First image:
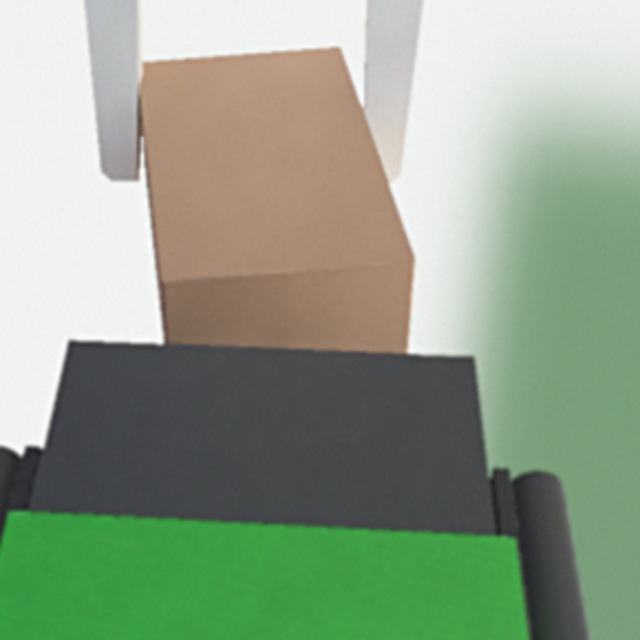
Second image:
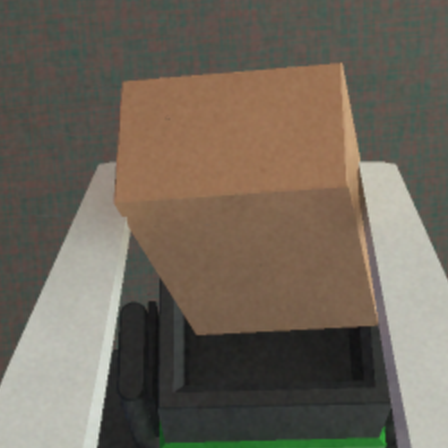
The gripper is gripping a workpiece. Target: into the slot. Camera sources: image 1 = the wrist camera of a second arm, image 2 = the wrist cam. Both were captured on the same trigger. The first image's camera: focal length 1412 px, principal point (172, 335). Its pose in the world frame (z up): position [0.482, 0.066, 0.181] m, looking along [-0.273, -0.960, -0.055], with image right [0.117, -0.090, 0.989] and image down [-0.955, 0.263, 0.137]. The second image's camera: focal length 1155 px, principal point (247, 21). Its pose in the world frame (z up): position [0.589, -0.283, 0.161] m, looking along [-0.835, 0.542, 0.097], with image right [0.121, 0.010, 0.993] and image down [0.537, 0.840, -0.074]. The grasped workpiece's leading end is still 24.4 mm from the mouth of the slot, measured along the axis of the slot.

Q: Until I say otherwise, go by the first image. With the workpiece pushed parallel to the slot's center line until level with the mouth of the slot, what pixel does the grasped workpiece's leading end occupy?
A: (283, 454)

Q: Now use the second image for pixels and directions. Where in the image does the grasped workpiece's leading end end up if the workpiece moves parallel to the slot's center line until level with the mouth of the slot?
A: (282, 320)

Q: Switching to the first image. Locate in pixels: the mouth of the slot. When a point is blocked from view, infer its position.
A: (266, 449)

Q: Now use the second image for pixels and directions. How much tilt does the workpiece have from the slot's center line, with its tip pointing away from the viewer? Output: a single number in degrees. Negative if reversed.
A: 0.7

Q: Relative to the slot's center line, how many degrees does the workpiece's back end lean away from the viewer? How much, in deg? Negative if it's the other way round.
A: -0.7

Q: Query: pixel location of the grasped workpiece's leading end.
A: (285, 278)

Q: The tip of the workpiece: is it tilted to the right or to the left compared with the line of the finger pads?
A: right

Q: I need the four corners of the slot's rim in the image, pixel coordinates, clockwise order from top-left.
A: (183, 273), (356, 269), (364, 378), (183, 382)

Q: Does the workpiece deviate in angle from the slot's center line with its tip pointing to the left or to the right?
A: right

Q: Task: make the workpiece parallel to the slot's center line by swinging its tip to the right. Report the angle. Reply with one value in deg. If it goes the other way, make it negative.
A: -9.3

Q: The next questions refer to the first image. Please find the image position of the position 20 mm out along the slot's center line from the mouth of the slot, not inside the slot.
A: (271, 345)

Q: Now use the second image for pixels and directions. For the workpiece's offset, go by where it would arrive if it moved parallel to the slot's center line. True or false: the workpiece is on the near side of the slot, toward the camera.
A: False

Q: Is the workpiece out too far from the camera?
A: Yes

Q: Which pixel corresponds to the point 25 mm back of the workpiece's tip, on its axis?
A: (266, 227)

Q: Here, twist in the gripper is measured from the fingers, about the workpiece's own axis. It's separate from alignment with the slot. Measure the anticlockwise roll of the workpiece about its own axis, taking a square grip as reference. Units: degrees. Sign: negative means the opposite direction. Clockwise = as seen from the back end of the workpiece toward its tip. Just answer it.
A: 0.0

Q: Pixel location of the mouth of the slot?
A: (272, 324)

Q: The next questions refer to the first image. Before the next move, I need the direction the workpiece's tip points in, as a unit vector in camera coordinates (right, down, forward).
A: [0.07, 0.63, -0.77]

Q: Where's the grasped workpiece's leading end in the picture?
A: (288, 330)

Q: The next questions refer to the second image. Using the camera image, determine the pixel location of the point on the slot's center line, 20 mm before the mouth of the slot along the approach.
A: (273, 290)

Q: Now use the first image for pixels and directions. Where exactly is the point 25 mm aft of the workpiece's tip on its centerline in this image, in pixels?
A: (266, 226)

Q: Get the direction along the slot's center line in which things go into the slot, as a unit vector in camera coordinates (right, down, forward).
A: [-0.09, 0.63, -0.77]

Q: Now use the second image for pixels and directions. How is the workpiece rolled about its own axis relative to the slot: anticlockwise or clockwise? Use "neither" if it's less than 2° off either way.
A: neither

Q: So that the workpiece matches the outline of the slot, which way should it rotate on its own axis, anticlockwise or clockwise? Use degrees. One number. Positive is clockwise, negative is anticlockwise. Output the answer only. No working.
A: -1.4

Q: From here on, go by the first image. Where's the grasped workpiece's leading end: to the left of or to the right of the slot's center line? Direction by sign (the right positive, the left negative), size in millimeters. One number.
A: 2.2

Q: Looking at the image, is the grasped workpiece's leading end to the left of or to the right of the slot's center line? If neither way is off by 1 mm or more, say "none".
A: right
